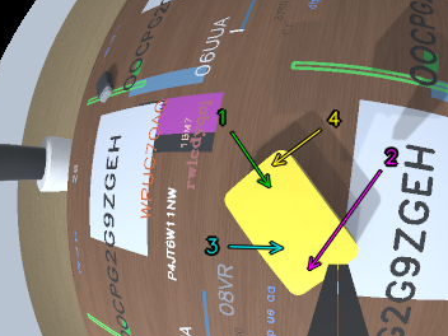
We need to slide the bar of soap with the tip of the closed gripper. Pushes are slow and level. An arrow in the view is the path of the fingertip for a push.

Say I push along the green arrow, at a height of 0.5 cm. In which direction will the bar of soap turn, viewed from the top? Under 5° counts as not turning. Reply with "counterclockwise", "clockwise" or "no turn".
no turn
